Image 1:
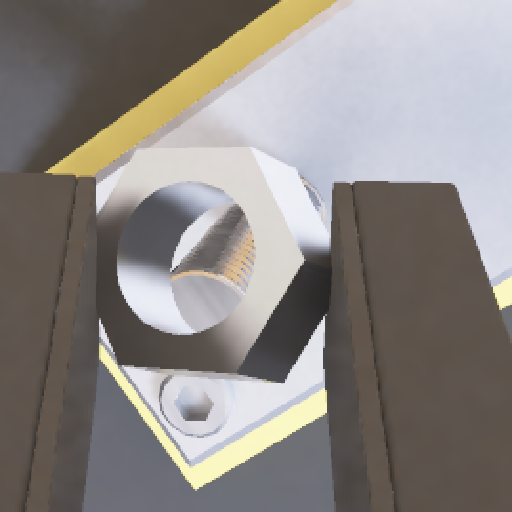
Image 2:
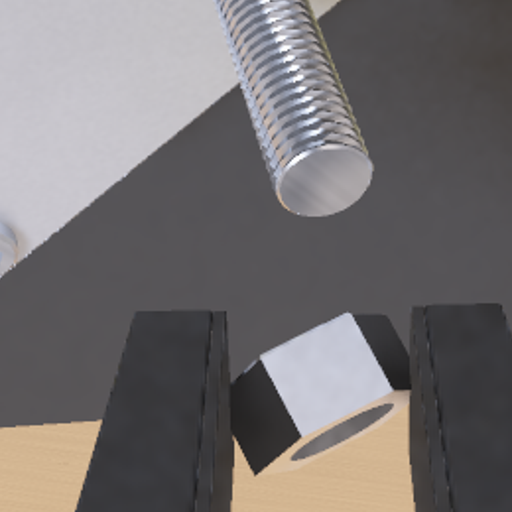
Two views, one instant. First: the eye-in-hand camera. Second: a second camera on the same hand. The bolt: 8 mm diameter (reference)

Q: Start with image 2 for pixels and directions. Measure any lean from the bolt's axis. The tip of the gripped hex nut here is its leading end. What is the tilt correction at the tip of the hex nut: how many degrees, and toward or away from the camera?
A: 26° away from the camera

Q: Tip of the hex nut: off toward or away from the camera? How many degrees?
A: Toward, 26°

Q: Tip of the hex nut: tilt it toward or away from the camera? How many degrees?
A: Away, 26°

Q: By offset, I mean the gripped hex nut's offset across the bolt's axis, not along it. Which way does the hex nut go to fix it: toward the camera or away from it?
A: Toward the camera, 6.3 mm.

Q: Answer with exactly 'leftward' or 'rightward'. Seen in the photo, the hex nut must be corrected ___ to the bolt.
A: rightward

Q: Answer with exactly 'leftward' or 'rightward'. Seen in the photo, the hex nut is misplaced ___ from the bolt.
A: leftward

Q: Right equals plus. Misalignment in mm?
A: -5.9 mm

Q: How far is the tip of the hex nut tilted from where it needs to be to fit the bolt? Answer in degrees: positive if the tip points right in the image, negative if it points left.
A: -10°
